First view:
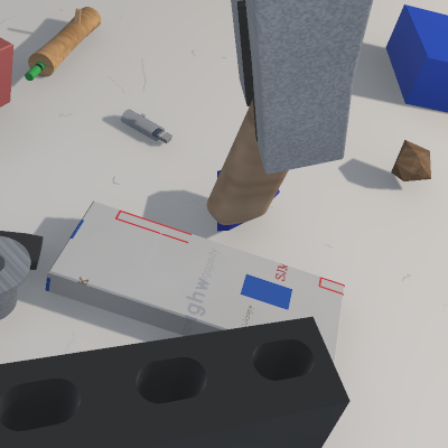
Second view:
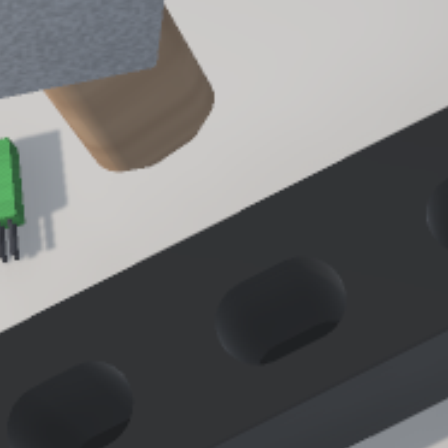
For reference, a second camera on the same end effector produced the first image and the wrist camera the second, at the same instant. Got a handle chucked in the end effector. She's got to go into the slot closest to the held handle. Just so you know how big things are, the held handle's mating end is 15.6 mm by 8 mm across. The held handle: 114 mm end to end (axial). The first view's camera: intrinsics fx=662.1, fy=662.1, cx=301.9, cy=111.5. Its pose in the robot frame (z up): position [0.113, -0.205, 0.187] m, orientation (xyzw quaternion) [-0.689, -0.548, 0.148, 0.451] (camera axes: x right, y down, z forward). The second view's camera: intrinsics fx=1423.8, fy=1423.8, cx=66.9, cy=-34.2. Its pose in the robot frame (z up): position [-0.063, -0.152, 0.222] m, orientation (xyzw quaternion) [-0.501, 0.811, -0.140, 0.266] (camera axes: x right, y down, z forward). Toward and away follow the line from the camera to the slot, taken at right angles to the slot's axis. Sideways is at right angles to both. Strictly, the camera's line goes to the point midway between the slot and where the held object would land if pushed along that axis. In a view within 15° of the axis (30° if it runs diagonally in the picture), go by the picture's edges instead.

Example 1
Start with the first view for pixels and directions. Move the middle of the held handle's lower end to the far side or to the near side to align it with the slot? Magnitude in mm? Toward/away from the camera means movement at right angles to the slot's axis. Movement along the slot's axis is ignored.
near side, 1 mm
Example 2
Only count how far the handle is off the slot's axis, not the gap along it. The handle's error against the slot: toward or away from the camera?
Away
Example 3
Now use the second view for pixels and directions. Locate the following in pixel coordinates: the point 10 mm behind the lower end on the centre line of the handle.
x=135, y=94
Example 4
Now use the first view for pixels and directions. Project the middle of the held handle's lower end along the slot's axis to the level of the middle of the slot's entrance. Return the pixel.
x=178, y=378
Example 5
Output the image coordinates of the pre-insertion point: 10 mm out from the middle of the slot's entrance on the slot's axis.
x=178, y=360
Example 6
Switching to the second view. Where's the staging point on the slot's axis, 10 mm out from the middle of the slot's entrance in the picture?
x=268, y=290
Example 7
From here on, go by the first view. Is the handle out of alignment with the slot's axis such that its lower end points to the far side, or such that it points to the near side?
far side
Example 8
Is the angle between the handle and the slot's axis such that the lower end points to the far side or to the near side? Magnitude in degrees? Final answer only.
far side, 5.1°
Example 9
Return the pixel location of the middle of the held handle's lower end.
x=232, y=215
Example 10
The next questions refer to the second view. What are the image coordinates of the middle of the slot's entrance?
x=280, y=309
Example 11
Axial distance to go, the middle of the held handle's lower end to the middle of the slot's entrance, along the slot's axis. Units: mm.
69 mm
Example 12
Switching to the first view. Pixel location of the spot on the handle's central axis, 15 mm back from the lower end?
x=252, y=175
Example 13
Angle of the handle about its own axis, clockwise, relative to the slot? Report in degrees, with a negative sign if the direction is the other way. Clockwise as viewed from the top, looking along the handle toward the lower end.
-7.0
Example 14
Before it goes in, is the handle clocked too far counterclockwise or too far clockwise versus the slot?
counterclockwise
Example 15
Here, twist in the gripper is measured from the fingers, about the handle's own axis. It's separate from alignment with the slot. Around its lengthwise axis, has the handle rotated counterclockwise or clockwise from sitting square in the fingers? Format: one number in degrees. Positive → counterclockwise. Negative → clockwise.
11.2
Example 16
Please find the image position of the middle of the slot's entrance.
x=172, y=379
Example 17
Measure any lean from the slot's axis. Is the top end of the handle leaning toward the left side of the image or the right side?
Right side
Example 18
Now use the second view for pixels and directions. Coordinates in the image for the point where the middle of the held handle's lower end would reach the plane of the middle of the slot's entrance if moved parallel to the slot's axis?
x=269, y=315
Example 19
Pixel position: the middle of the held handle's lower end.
x=163, y=138
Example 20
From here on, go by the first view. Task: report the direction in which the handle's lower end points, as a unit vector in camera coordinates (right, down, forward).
[-0.36, 0.70, 0.61]
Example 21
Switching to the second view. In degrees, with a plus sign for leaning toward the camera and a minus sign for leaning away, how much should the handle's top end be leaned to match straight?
+7.1°
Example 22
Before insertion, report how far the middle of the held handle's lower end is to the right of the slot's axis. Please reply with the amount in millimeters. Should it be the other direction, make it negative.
-2
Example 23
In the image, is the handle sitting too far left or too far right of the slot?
Left
